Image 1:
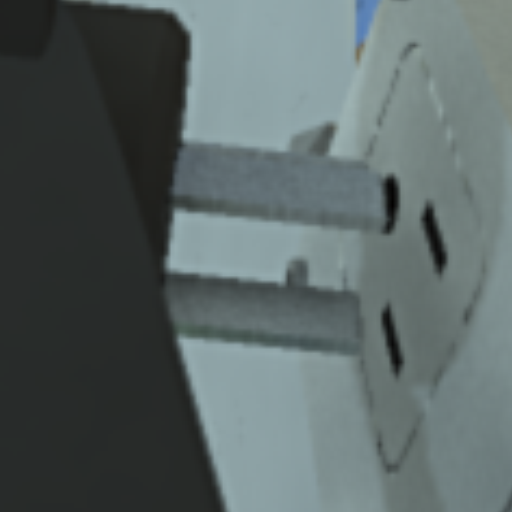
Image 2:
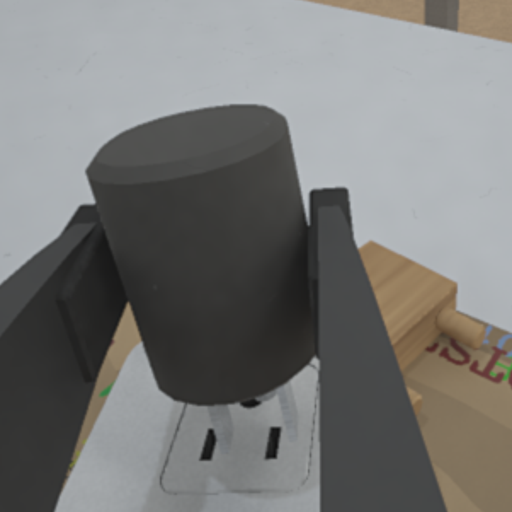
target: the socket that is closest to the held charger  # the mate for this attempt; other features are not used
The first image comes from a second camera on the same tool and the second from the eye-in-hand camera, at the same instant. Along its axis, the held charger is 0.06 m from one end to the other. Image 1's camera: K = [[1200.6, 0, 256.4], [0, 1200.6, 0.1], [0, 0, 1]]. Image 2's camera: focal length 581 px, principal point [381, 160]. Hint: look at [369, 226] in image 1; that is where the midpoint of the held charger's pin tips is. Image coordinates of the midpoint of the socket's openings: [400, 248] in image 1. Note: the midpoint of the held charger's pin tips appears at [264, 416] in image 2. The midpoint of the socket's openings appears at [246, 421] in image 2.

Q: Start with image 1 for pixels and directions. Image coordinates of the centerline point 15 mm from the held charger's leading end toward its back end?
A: [196, 207]

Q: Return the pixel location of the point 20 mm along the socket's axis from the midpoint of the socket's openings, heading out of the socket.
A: [185, 226]

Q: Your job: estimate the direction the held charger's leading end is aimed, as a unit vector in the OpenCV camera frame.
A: [0.99, 0.12, 0.02]

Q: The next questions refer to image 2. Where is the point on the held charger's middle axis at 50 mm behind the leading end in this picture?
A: [204, 186]

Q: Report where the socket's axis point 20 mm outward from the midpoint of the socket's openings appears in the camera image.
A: [233, 351]

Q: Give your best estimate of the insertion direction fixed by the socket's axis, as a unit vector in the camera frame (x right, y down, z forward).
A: [0.02, 0.88, 0.47]

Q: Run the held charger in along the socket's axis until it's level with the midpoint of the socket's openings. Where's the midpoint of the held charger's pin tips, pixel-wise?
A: [266, 431]

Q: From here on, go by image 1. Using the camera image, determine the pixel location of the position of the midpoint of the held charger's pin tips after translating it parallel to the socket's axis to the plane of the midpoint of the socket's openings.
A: [421, 232]

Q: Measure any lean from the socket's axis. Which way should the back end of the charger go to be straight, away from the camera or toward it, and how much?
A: Toward the camera, 11 degrees.

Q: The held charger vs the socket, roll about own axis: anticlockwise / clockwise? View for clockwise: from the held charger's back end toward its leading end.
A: Anticlockwise

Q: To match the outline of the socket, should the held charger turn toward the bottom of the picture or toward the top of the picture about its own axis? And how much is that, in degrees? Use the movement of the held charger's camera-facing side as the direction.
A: Down, 5°

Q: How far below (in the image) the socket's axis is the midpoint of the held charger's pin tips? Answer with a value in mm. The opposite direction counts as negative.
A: -1.6

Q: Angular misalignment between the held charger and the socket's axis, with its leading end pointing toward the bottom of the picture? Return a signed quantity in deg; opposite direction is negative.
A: 0

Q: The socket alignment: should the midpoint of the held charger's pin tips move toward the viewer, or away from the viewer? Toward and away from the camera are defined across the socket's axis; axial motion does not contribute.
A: Away

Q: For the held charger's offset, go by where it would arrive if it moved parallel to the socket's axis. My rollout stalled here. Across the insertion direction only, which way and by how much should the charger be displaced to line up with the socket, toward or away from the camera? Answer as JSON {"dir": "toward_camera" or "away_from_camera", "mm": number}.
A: {"dir": "away_from_camera", "mm": 5.1}
